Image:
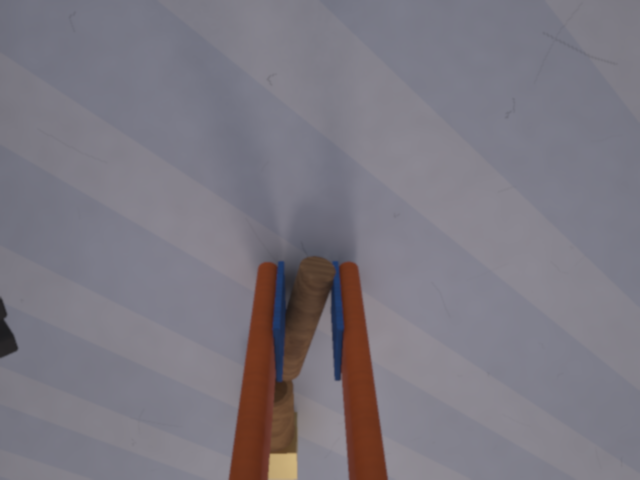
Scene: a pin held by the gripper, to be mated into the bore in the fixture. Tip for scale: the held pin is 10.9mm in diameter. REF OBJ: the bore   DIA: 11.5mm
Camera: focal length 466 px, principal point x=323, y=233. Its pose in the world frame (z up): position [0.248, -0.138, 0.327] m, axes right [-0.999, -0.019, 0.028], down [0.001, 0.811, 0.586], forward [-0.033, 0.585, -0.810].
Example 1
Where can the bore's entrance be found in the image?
x=271, y=388
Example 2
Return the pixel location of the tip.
x=284, y=368
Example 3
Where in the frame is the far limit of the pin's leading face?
x=283, y=357
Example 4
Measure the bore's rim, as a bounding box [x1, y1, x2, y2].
[254, 374, 287, 402]
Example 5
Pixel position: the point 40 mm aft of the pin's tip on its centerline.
x=313, y=283
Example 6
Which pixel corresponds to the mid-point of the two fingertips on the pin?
x=308, y=286
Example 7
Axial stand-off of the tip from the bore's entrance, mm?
10.2 mm
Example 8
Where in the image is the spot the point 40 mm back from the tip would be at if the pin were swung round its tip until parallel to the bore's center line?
x=280, y=280
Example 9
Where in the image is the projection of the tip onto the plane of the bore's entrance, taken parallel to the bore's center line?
x=285, y=387
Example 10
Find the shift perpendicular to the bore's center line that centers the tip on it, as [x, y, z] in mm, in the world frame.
[5.1, 0.0, 0.3]
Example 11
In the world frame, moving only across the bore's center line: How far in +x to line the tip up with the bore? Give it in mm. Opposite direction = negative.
5.1
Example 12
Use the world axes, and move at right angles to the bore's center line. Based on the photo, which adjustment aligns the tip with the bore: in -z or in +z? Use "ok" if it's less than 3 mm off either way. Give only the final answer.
ok
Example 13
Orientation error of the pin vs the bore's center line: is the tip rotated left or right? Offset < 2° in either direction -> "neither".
Left
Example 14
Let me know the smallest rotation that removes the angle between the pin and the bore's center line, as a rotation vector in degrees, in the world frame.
[0, 0, 14]
